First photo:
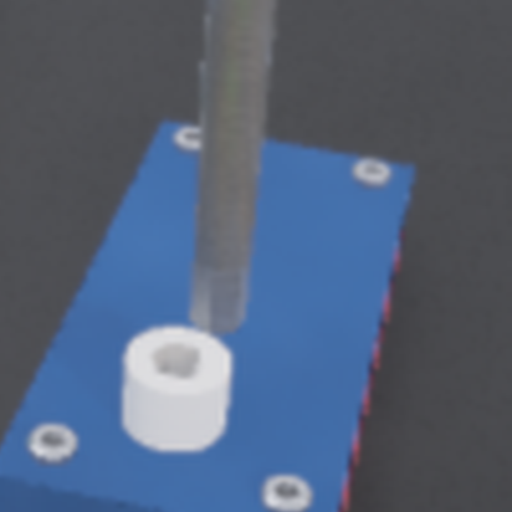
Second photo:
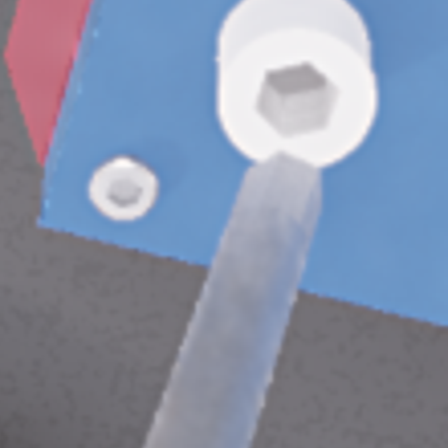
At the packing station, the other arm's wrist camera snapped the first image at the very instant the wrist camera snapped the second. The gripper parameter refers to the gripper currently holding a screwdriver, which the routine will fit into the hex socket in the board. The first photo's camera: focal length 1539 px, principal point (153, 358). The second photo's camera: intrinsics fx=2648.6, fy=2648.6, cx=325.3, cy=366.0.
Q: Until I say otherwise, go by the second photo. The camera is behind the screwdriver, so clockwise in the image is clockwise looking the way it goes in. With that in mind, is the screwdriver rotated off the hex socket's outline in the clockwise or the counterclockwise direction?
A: It's rotated off in the counterclockwise direction.
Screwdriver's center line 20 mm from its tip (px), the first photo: (228, 174)
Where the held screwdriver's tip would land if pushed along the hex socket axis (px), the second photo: (283, 143)
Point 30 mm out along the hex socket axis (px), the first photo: (203, 115)
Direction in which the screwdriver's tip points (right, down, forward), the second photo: [0.13, -0.48, 0.87]
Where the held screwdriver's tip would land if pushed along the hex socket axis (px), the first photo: (212, 366)
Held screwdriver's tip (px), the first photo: (217, 318)

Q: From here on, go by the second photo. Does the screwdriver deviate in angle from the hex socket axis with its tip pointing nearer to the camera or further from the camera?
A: Further
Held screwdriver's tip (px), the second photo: (285, 184)

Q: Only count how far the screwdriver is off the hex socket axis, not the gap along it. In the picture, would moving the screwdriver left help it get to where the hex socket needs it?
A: No

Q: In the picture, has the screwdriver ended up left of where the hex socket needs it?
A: Yes
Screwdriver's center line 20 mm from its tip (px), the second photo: (243, 311)
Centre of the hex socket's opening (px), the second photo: (296, 100)

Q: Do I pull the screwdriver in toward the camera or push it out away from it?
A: Pull it in toward the camera, 3.4 mm.

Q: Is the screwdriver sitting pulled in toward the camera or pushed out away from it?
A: Pushed out away from the camera, 3.4 mm.
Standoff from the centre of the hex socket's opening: 6.5 mm
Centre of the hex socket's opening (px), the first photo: (179, 360)
